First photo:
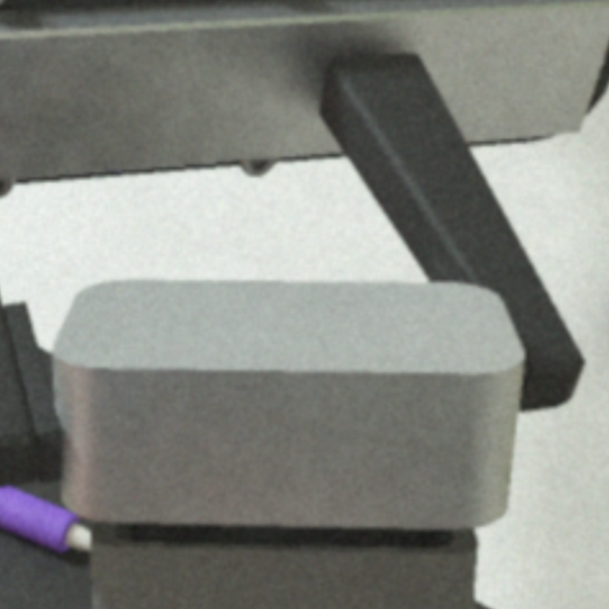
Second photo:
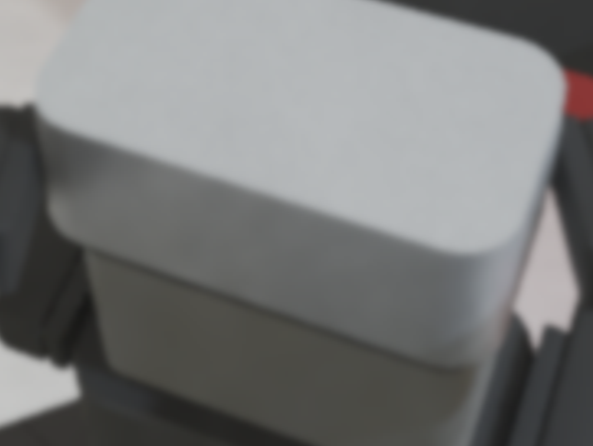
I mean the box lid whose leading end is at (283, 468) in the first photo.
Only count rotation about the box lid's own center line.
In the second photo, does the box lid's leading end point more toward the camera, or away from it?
away
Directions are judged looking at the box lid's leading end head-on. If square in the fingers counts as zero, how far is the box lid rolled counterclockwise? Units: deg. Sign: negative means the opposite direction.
+19.8
